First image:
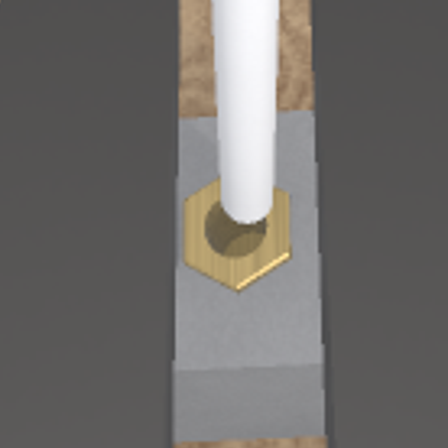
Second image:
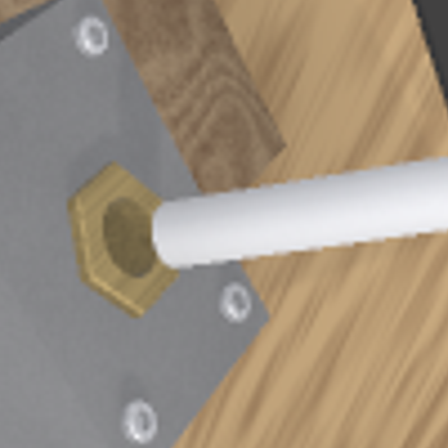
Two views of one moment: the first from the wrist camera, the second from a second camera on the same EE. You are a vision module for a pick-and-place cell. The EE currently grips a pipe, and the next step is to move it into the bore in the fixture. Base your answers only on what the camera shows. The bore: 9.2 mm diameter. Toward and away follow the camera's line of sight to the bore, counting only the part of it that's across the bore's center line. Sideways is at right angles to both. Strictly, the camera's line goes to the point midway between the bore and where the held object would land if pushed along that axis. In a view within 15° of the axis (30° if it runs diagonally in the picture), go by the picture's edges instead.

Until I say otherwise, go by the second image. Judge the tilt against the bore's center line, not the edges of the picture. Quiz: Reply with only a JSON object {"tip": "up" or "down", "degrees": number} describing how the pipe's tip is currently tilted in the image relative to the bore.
{"tip": "up", "degrees": 8}

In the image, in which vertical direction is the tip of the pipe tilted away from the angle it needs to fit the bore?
Up

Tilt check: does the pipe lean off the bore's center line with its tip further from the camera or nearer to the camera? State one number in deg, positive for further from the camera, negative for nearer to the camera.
-3

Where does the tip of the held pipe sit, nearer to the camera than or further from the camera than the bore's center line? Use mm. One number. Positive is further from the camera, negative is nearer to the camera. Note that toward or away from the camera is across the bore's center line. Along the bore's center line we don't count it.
3.4

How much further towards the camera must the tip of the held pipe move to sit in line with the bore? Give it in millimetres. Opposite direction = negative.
3.4
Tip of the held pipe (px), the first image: [247, 197]
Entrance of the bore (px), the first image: [235, 226]
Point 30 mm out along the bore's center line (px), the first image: [199, 145]
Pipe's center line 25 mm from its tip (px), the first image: [246, 127]
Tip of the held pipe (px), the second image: [171, 234]
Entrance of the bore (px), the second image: [130, 237]
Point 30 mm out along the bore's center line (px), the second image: [331, 167]
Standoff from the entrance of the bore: 3.3 mm
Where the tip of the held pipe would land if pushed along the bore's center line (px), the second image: [151, 241]
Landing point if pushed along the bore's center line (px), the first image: [250, 205]
